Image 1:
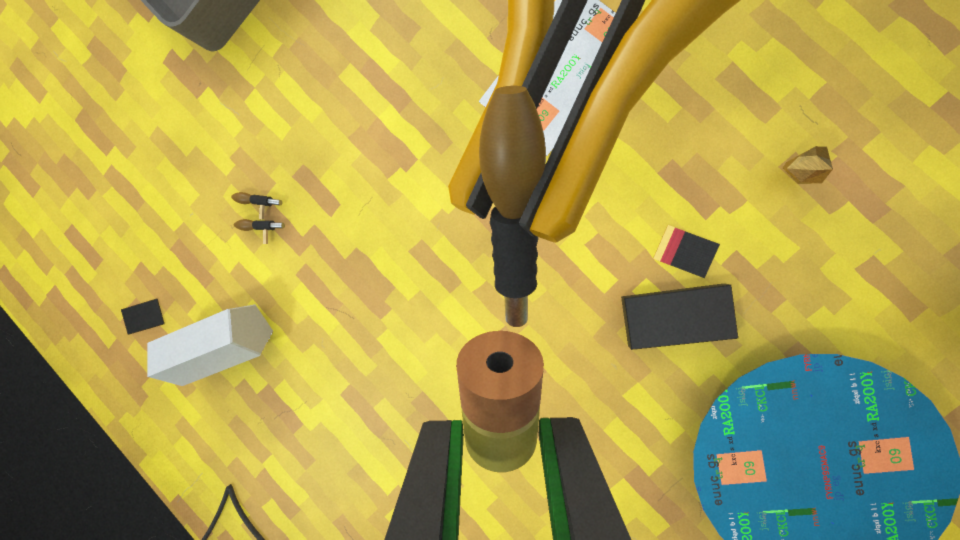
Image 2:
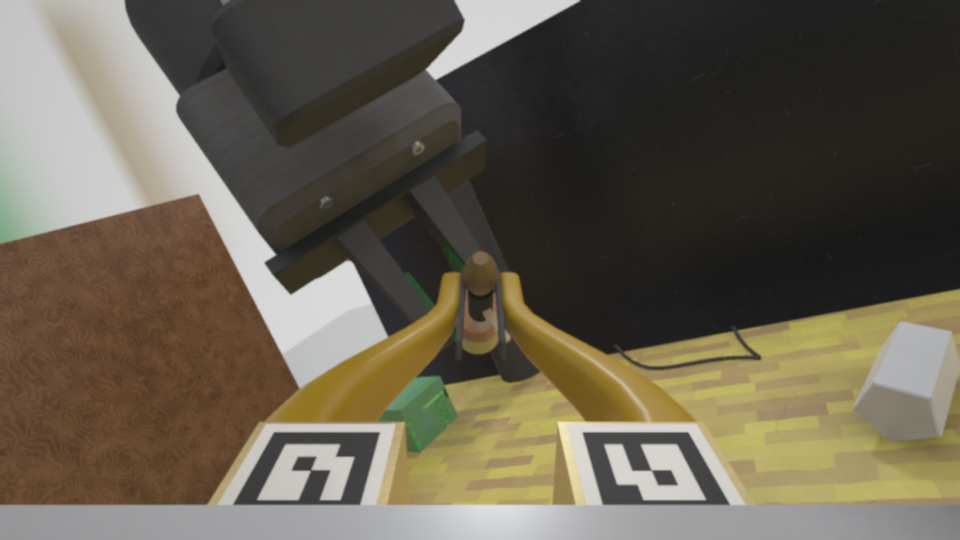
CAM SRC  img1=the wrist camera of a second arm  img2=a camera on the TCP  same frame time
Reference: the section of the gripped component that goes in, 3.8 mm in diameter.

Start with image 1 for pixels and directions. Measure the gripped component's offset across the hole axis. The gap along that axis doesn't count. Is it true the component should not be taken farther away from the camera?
Yes
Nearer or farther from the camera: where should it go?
nearer
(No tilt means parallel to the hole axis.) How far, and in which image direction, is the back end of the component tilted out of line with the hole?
2.1° to the left
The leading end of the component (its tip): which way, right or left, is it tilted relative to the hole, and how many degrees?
Right, 2.1°
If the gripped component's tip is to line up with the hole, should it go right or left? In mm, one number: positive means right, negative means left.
-2.8
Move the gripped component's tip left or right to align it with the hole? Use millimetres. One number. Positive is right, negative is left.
-2.8
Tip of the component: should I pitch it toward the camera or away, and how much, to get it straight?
Toward, 3.3°
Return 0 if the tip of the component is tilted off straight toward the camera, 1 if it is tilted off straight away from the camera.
1
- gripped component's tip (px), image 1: (516, 319)
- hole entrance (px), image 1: (499, 361)
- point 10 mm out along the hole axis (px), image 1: (499, 317)
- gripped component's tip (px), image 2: (480, 322)
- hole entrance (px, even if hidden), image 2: (478, 309)
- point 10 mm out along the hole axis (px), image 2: (478, 296)
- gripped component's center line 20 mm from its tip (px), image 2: (480, 290)
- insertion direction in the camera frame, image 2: [0.00, 0.43, 0.90]
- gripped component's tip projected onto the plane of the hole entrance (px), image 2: (480, 327)
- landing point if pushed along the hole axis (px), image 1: (516, 339)
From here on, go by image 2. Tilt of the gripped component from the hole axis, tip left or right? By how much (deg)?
0.2° right
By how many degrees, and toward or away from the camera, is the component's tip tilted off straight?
3.9 degrees, toward the camera.
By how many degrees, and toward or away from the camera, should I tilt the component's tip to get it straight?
3.9 degrees, away from the camera.
